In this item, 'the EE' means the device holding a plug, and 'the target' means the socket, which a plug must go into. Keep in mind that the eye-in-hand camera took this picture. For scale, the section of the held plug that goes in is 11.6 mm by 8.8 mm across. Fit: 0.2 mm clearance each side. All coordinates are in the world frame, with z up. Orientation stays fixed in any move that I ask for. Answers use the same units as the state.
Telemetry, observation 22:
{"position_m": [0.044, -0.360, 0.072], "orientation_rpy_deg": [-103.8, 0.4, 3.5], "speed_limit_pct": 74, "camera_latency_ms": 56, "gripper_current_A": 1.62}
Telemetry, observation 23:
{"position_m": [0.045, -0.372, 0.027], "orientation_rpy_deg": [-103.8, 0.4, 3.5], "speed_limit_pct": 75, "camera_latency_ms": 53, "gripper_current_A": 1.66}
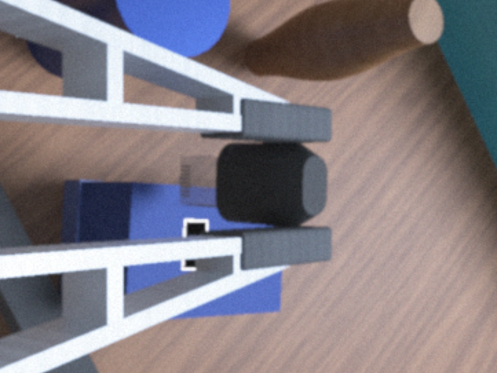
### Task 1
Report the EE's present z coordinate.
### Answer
0.027 m
